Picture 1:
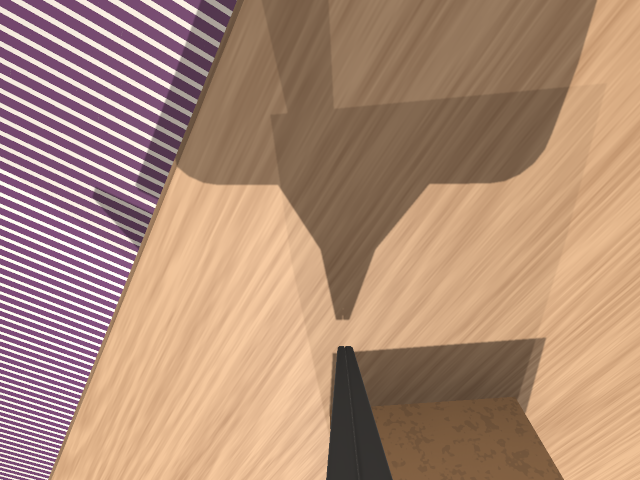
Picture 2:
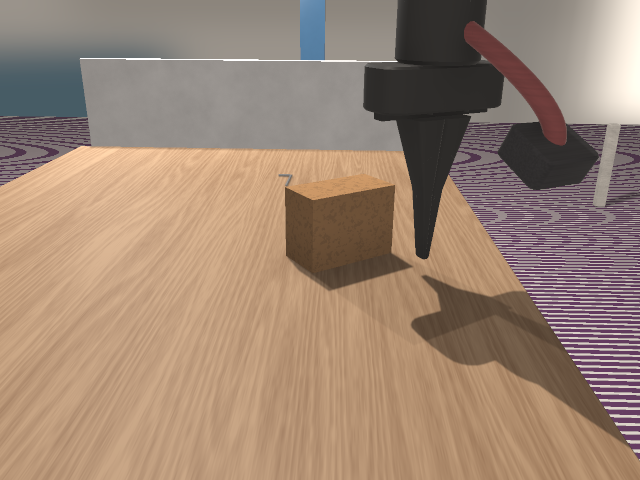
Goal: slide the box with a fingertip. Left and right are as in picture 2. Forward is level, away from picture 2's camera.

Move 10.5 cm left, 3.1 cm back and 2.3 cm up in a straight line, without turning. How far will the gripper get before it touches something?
All the way
